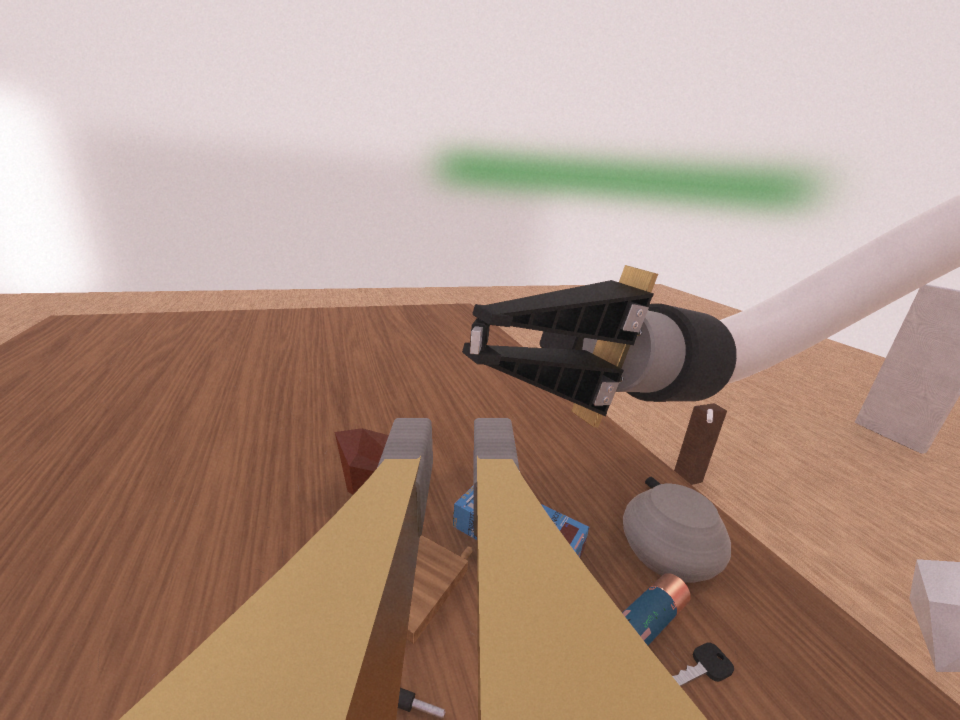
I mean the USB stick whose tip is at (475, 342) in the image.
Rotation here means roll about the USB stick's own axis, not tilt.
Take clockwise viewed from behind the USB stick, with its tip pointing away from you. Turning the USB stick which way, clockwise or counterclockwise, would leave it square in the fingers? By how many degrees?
counterclockwise, 10.1°

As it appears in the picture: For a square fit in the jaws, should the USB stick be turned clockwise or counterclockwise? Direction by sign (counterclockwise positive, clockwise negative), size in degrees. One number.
-10.1

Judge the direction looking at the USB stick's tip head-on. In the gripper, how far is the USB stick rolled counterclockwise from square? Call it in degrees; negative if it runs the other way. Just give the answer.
10.1
